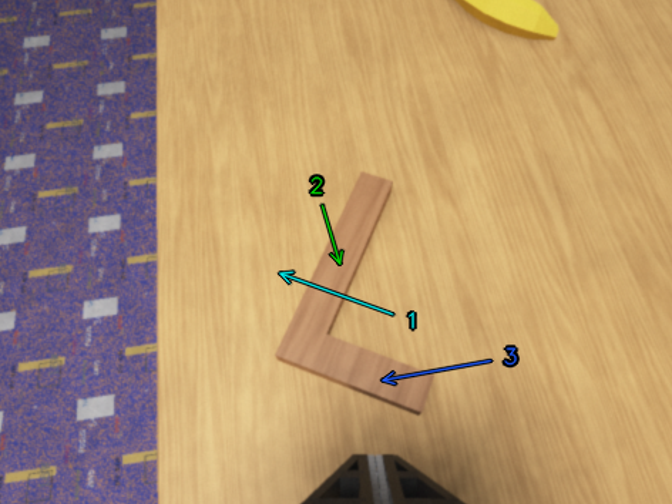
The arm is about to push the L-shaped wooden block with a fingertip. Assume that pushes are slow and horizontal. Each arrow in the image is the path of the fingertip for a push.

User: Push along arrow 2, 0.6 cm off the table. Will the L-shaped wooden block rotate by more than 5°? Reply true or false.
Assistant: true
